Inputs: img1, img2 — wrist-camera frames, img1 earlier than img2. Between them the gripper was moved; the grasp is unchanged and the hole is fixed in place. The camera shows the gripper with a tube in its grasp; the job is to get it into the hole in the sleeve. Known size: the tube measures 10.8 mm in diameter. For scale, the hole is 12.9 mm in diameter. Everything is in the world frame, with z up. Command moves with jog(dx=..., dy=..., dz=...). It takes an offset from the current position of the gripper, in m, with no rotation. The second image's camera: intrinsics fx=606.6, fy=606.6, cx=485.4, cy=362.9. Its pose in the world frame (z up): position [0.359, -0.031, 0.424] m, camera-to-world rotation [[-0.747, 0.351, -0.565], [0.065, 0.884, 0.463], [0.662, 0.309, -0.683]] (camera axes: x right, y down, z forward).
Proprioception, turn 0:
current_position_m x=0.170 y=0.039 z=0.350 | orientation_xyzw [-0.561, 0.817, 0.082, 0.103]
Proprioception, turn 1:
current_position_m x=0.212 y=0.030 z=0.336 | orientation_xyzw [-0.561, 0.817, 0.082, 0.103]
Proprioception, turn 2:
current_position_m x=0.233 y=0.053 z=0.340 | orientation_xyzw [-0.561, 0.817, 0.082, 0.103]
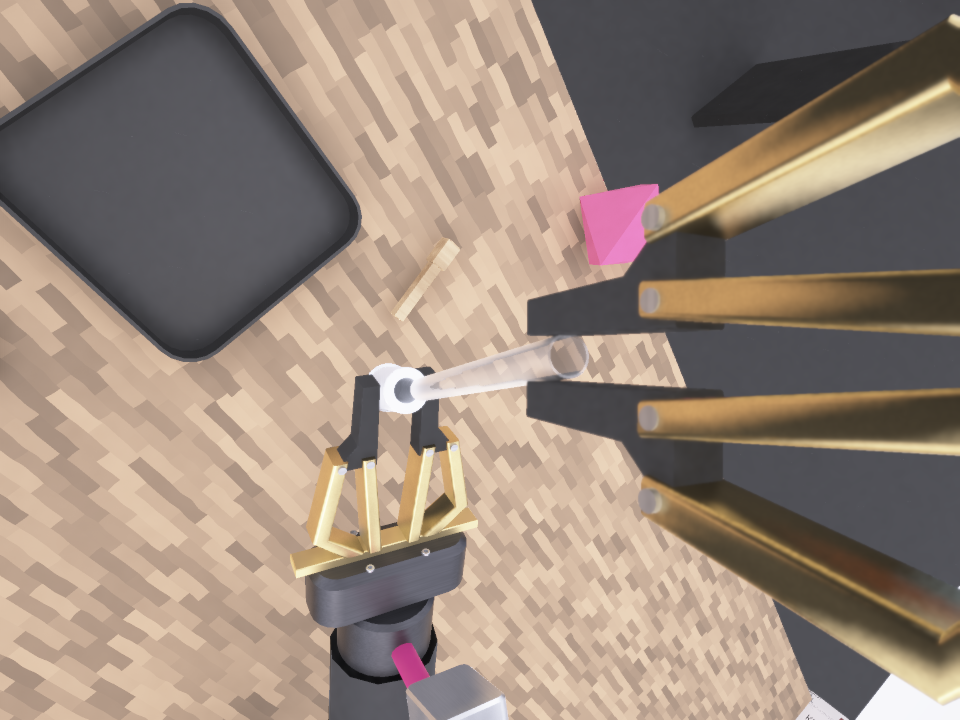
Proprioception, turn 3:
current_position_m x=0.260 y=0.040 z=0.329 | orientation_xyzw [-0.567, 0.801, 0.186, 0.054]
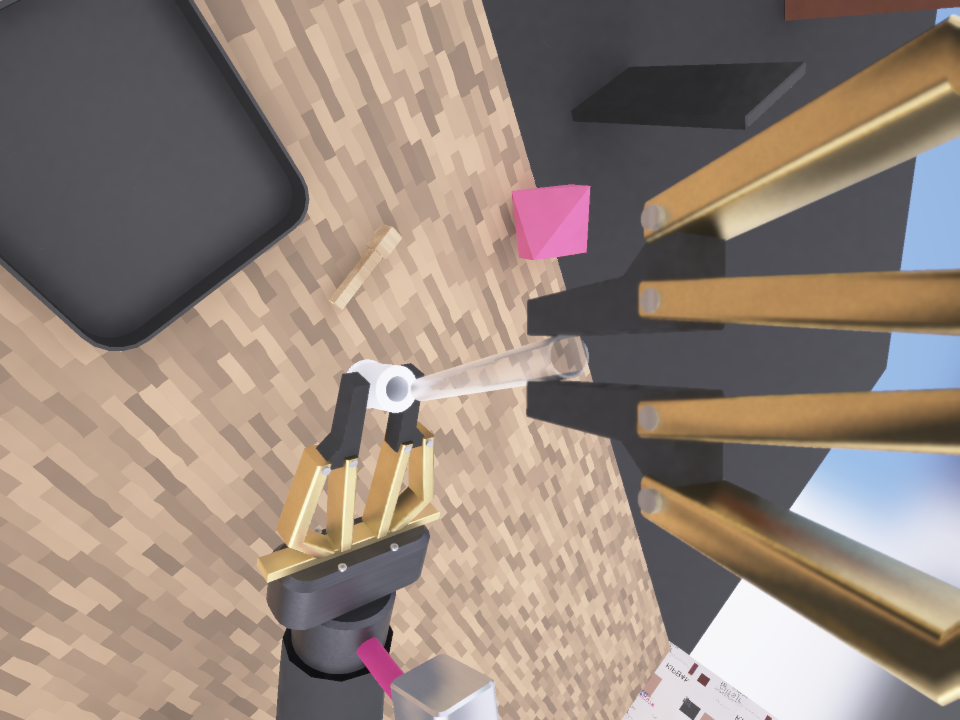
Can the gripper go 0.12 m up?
jog(dx=0.000, dy=0.000, dz=0.120)

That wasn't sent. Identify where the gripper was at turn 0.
x=0.170 y=0.039 z=0.350
